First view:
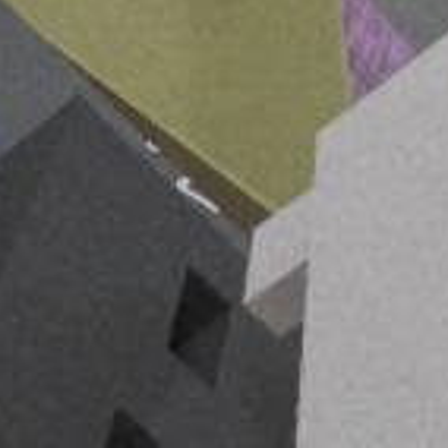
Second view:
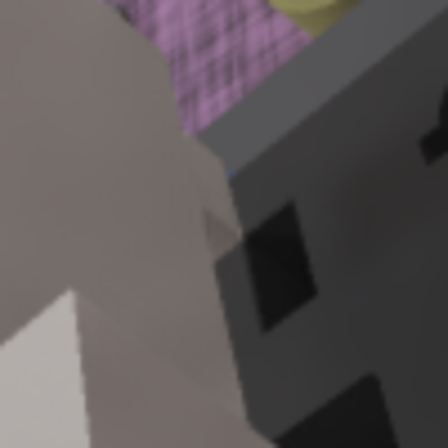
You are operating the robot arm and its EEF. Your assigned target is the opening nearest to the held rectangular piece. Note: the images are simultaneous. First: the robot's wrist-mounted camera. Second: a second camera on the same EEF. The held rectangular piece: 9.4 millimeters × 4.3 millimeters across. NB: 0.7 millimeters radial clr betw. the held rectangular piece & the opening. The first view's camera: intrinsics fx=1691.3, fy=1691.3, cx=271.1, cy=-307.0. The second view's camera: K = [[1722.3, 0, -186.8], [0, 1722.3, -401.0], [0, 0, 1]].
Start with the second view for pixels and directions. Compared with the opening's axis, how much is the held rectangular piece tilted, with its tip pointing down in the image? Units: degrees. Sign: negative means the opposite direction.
1
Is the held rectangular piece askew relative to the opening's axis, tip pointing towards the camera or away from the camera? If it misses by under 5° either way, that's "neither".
neither
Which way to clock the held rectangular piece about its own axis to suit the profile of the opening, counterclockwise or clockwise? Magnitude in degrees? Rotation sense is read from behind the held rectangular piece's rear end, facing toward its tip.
Clockwise, 3°
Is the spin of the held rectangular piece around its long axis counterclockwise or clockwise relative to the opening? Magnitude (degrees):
Counterclockwise, 3°
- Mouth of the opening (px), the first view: (202, 326)
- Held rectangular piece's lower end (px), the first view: (266, 281)
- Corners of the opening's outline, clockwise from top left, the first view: (190, 264), (234, 306), (215, 392), (168, 347)
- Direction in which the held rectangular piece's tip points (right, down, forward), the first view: [-0.73, 0.61, 0.29]
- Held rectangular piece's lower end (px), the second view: (212, 214)
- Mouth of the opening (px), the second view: (277, 263)
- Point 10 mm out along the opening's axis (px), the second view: (189, 194)
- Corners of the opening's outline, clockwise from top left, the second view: (241, 235), (290, 197), (316, 293), (263, 332)
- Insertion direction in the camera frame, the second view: [0.76, 0.63, 0.19]
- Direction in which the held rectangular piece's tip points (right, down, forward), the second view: [0.75, 0.64, 0.20]
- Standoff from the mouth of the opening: 7.5 mm
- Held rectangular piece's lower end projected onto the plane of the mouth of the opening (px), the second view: (277, 265)
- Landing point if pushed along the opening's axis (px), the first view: (202, 327)
